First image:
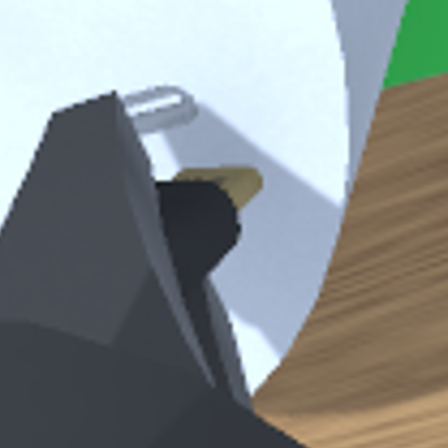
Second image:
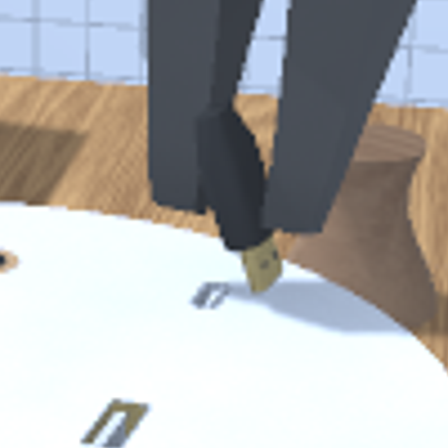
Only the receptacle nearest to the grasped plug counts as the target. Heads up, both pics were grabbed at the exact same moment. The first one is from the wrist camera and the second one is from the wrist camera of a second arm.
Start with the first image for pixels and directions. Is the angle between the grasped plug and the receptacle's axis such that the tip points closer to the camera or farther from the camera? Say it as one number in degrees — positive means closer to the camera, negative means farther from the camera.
-13
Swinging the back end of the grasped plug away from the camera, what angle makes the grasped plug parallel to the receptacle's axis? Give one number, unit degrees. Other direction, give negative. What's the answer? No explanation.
13
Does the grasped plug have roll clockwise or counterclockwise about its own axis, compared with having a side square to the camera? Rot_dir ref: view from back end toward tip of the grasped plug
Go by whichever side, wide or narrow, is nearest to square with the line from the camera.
Clockwise
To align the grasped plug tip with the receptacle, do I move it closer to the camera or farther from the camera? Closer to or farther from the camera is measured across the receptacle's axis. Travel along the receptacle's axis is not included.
Closer
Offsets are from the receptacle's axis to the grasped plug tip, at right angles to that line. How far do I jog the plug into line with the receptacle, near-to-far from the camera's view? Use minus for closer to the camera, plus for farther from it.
-1.9 mm
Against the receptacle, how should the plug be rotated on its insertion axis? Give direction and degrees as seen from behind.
Anticlockwise 9°
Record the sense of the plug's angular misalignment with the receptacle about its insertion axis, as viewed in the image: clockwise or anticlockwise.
clockwise
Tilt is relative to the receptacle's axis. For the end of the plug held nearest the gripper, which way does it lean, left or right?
left
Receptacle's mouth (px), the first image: (145, 112)
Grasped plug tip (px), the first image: (220, 179)
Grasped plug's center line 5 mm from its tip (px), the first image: (193, 204)
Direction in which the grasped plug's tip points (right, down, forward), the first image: [0.49, -0.21, 0.84]
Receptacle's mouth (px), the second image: (210, 295)
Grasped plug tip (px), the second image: (268, 282)
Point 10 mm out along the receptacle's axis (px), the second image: (213, 229)
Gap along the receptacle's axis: 1.6 mm
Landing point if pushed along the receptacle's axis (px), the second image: (267, 292)
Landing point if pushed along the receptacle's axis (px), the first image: (226, 166)
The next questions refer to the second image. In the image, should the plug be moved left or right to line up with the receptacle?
Left
